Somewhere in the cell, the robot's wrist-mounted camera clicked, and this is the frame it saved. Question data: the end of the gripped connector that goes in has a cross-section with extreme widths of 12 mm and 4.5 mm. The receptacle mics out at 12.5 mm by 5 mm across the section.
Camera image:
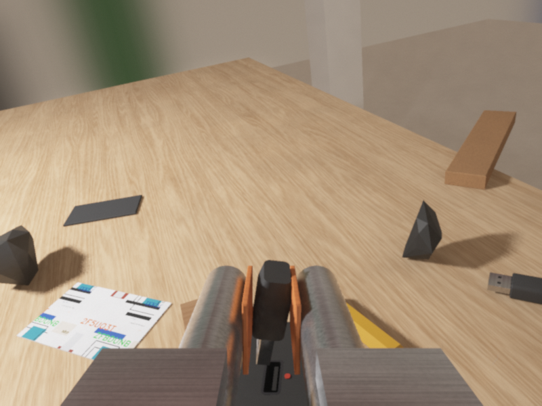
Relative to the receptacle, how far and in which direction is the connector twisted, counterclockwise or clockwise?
It's twisted 7° counterclockwise.
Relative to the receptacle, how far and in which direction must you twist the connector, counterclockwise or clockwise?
Twist it 7° clockwise.
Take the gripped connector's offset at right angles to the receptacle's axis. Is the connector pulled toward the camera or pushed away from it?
pushed
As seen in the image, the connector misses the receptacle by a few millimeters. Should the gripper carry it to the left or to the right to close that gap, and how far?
To the right, 1.3 mm
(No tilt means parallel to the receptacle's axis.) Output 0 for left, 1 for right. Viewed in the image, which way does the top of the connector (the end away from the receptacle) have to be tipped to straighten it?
0
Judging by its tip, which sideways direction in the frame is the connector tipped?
Left
